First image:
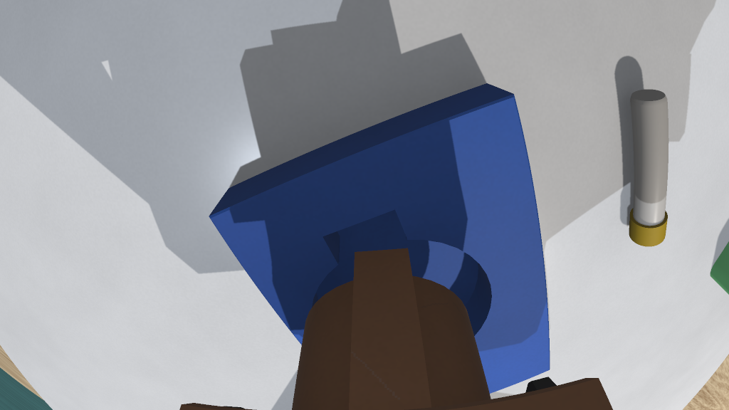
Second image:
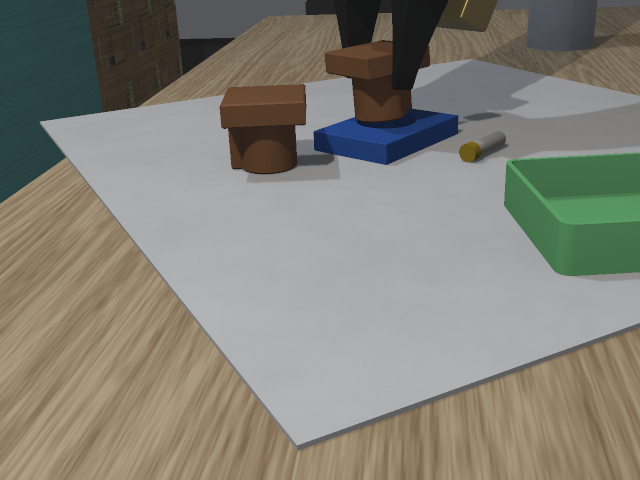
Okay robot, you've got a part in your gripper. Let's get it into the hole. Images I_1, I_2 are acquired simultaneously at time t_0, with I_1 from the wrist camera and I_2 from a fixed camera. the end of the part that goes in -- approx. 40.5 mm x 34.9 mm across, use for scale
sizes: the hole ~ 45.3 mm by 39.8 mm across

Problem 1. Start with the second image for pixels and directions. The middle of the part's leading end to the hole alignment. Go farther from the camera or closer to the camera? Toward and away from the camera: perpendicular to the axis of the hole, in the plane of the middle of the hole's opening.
Closer
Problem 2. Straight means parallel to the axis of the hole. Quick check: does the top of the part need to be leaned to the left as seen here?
No.
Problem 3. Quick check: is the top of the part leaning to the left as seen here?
Yes.
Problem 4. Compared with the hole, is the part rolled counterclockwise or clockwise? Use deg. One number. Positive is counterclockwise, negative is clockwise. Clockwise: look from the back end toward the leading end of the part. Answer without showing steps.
-17.2
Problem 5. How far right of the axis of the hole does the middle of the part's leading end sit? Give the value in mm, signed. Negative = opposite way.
-3.5
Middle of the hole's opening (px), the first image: [403, 316]
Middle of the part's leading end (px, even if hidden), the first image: [387, 331]
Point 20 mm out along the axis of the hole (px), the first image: [417, 393]
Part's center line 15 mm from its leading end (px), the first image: [390, 391]
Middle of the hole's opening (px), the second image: [386, 120]
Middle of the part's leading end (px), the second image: [381, 116]
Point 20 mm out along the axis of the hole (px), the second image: [386, 91]
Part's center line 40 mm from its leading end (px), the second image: [376, 56]
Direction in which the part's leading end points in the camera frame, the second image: [0.11, 0.92, 0.38]
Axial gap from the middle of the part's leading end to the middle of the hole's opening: 2.5 mm
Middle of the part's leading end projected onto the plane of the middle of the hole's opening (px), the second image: [381, 120]
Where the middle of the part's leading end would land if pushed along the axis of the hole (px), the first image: [386, 322]
